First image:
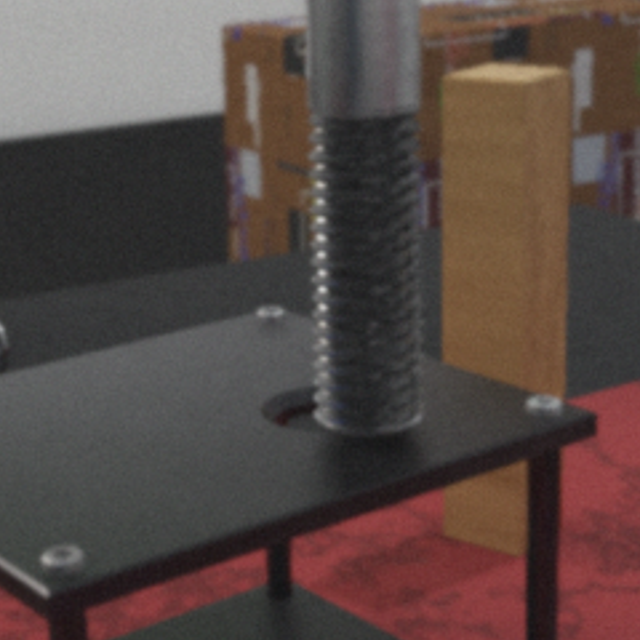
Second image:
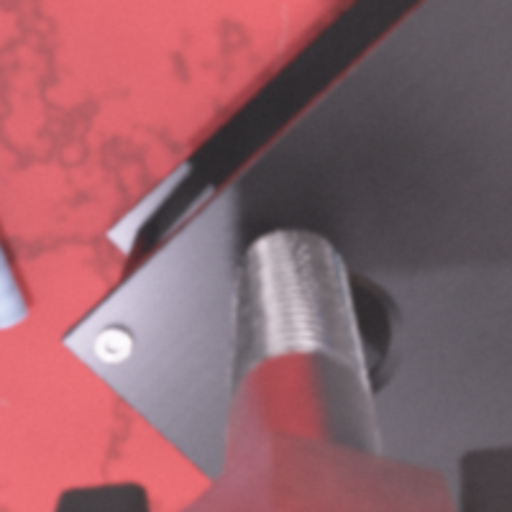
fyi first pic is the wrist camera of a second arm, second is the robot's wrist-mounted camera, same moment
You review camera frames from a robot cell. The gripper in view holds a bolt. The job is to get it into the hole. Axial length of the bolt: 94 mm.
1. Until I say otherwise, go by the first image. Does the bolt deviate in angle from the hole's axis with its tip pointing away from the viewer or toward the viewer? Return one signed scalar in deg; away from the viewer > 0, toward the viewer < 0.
0
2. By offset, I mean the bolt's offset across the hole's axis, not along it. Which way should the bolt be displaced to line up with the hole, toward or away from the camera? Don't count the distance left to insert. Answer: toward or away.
away
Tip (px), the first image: (369, 419)
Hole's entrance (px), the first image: (329, 408)
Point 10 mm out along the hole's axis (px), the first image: (328, 346)
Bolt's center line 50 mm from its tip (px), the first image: (363, 79)
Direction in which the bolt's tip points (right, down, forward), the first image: [0.05, 0.96, 0.27]
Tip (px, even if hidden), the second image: (291, 279)
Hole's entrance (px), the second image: (335, 339)
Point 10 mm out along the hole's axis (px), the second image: (339, 366)
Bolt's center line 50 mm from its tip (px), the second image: (301, 433)
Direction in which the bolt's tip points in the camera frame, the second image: [-0.09, -0.18, 0.98]
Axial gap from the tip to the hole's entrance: 0.2 cm
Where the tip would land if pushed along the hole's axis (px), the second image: (290, 275)
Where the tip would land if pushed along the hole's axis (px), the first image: (369, 431)
